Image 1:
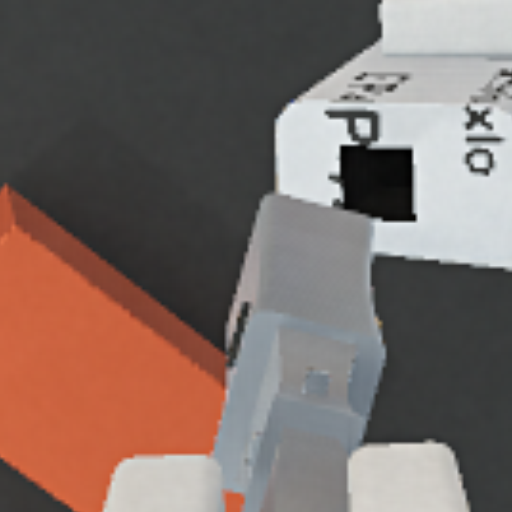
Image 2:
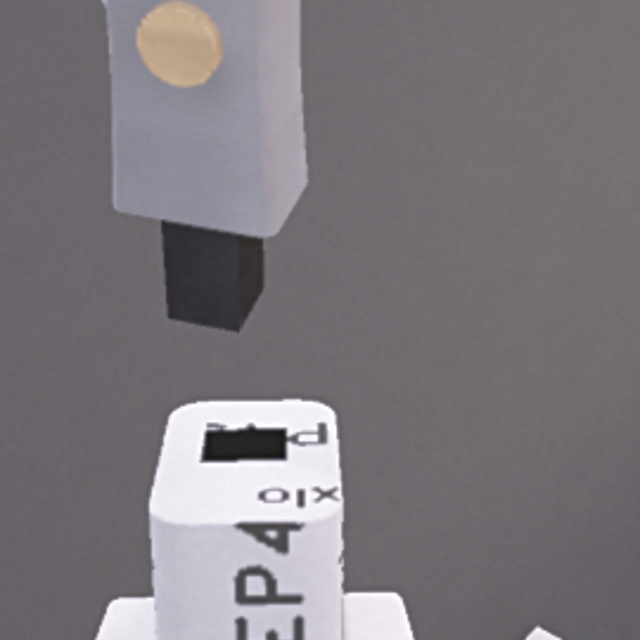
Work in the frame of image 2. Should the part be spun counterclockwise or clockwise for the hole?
Counterclockwise
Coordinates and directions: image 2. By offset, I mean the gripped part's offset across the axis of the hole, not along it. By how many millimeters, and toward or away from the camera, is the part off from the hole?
4.0 mm away from the camera.
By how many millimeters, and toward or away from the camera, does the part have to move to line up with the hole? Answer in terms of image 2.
4.0 mm toward the camera.
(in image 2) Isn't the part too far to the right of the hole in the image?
No
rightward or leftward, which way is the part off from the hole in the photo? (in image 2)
leftward
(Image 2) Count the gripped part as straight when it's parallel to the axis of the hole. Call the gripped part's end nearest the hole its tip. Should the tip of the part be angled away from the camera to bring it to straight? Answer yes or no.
no
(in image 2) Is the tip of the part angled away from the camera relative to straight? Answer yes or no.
yes
